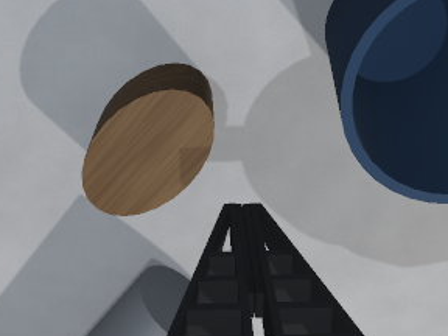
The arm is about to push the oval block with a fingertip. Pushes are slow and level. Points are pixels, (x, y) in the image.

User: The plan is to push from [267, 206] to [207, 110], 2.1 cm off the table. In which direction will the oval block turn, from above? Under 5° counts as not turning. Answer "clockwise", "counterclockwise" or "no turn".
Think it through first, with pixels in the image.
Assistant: In the image, it goes mostly up.
The center of mass is at [150, 137]. Projected to the push's height, it's at [148, 145].
The push's line passes right of the center of mass.
Pushing up, right of the center of mass, turns it counterclockwise.
Answer: counterclockwise
